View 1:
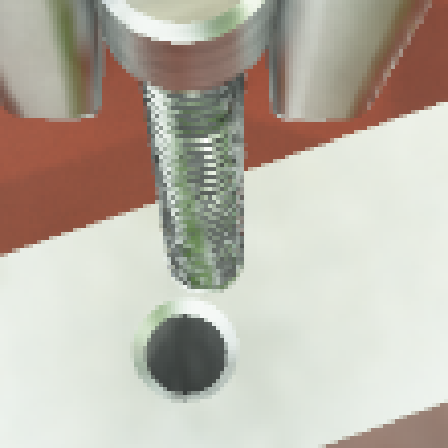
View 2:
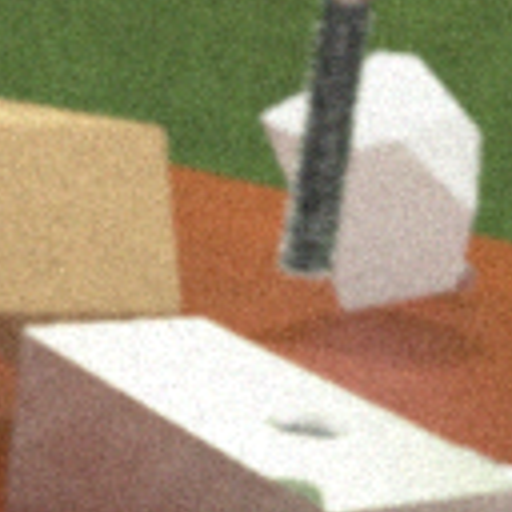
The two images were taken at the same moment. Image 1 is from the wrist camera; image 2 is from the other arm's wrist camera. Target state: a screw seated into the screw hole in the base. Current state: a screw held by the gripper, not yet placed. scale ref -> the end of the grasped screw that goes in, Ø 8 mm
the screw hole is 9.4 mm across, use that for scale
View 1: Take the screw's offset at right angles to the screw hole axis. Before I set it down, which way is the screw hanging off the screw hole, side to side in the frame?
Right
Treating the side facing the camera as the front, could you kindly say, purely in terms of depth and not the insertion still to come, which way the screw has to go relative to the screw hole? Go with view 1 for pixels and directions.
Toward the front
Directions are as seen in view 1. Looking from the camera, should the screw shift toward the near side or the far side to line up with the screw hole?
Near side
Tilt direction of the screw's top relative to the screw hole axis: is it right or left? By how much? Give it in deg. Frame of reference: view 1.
left, 2°
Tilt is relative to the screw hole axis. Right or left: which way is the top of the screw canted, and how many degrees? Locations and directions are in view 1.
Left, 2 degrees
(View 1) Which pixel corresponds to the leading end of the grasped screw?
(205, 257)
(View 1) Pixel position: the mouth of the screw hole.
(185, 350)
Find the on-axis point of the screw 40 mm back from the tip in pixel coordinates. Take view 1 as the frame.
(191, 56)
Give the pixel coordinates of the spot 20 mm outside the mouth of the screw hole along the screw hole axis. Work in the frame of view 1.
(183, 287)
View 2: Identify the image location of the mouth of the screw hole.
(306, 425)
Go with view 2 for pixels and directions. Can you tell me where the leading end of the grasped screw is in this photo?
(305, 270)
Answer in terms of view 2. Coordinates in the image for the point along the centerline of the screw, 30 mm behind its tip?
(340, 49)
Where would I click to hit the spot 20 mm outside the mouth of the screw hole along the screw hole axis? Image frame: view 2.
(327, 284)
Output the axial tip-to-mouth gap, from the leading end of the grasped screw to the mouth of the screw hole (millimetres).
21.3 mm
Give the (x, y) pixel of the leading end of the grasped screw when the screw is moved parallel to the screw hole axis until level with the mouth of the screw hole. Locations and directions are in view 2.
(284, 419)
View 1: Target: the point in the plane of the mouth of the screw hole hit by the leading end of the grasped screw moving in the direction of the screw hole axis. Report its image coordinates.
(204, 328)
